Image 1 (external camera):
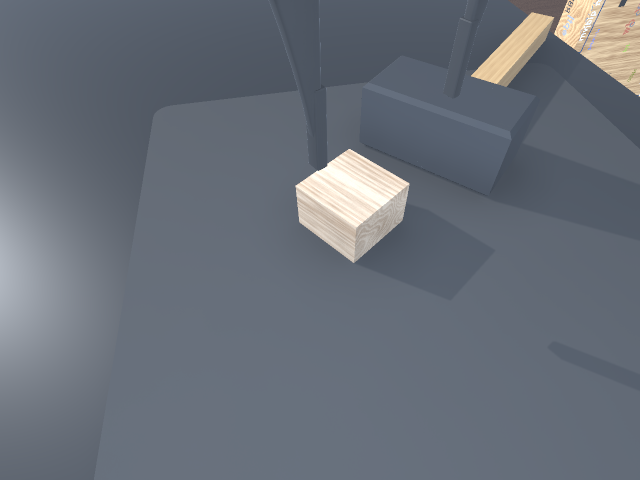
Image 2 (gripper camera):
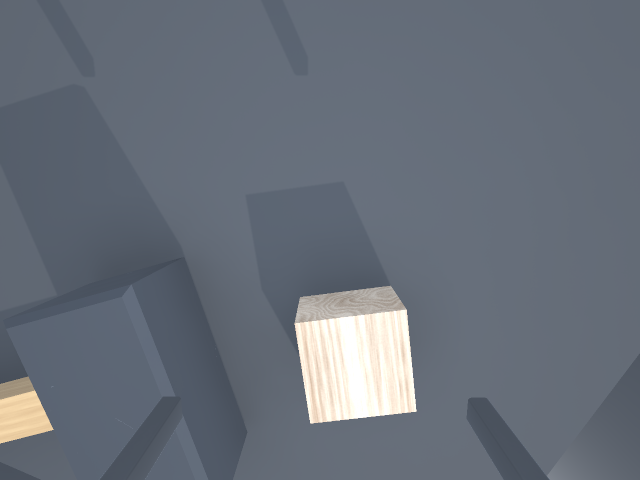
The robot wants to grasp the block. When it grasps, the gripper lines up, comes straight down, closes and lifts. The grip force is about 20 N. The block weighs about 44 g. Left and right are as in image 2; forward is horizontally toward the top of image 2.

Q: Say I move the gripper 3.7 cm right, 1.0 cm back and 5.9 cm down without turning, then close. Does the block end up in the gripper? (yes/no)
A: no

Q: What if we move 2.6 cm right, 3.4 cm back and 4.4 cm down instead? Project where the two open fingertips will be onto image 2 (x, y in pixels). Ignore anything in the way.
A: (284, 409) and (476, 410)

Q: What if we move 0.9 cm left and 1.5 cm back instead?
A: (158, 449) and (435, 451)

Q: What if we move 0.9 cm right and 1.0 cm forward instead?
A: (210, 378) and (500, 379)
